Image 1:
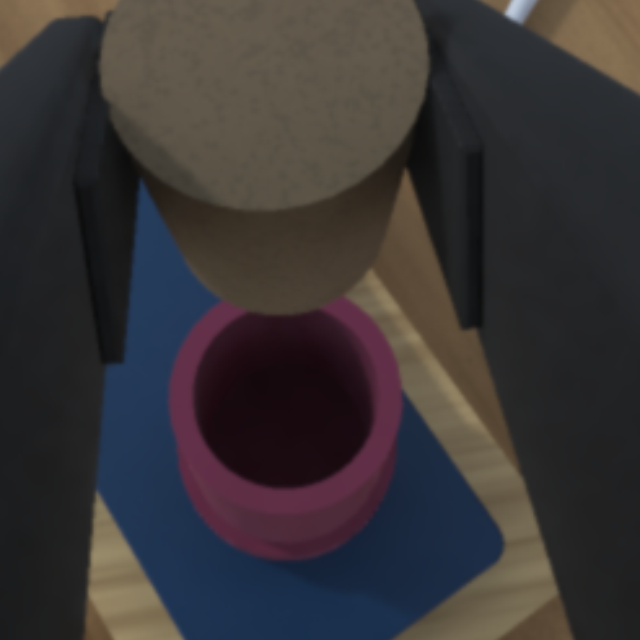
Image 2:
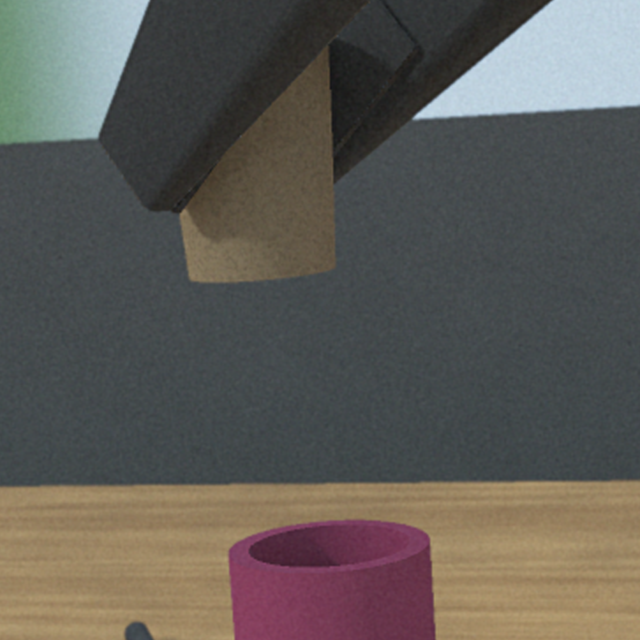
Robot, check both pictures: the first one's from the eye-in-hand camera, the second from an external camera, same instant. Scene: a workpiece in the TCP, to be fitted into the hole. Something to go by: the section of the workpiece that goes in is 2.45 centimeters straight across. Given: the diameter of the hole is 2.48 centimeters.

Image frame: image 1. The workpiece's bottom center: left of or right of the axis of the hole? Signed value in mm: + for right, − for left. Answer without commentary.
-0.5
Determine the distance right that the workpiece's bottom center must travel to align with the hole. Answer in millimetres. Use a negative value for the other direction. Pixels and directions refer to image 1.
0.5
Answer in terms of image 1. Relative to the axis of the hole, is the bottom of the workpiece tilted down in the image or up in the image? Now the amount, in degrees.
0°
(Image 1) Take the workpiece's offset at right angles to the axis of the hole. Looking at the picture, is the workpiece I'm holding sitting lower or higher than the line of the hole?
higher
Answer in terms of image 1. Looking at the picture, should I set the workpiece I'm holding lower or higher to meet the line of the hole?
lower
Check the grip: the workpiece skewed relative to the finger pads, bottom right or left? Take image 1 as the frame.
right
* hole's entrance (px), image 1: (286, 393)
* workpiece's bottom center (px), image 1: (281, 211)
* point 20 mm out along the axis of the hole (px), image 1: (285, 357)
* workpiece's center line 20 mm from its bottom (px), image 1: (273, 136)
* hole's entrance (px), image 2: (329, 544)
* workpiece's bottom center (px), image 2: (262, 272)
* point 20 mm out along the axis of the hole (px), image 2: (320, 417)
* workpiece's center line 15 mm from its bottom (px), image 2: (254, 175)
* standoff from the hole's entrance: 42.0 mm
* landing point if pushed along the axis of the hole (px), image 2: (281, 536)
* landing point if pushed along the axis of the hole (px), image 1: (283, 317)
